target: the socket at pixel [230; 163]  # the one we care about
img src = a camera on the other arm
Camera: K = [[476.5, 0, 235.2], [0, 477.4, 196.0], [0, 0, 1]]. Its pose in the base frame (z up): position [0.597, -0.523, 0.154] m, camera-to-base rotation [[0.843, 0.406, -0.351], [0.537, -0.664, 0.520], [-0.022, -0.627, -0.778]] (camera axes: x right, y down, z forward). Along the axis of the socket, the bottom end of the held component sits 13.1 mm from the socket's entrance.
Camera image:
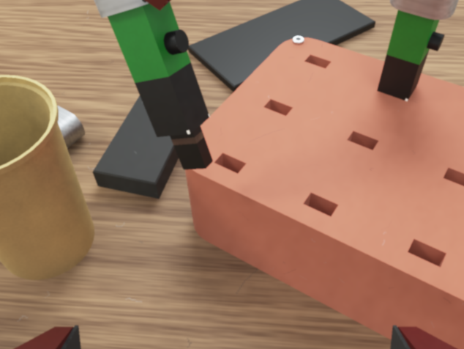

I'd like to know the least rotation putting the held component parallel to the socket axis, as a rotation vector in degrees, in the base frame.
[10, 26, 0]

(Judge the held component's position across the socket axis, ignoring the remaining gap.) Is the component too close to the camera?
Yes.

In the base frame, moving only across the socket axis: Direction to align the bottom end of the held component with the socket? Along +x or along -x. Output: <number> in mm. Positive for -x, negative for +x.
-0.4

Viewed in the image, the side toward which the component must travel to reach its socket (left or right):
Right

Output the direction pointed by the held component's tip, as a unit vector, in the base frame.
[0.43, -0.17, -0.89]

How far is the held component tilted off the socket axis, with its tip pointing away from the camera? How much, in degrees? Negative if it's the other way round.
-24

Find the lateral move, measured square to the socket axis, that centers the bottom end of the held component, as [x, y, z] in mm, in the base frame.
[0.4, 15.7, 0.0]

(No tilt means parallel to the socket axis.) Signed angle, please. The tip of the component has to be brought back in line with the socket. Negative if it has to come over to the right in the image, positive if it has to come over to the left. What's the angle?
14°

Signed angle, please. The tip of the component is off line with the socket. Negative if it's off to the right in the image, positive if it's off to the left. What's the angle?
-14°
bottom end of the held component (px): (198, 165)
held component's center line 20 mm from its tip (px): (173, 101)
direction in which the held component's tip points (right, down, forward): [0.30, 0.84, 0.45]
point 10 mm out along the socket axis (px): (229, 141)
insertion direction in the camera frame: [0.02, 0.63, 0.78]
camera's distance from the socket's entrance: 15.7 cm
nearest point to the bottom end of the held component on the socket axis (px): (228, 133)
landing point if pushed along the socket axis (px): (201, 194)
